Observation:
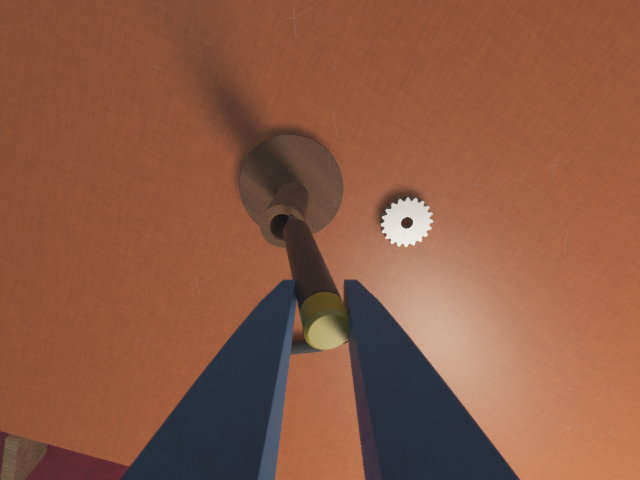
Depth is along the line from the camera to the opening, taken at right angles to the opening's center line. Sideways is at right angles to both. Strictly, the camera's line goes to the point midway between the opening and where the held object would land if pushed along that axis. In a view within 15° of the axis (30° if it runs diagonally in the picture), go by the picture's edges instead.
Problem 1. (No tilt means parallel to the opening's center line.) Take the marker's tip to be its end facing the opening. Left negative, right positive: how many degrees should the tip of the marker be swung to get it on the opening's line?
11°
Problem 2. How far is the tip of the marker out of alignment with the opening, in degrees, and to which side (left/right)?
11 degrees, left
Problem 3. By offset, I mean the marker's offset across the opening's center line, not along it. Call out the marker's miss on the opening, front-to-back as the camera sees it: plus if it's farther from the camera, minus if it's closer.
-8.9 mm
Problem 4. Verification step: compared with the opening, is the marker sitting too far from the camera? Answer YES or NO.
NO
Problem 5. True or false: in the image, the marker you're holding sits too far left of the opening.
False
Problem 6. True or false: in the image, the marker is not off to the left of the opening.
True
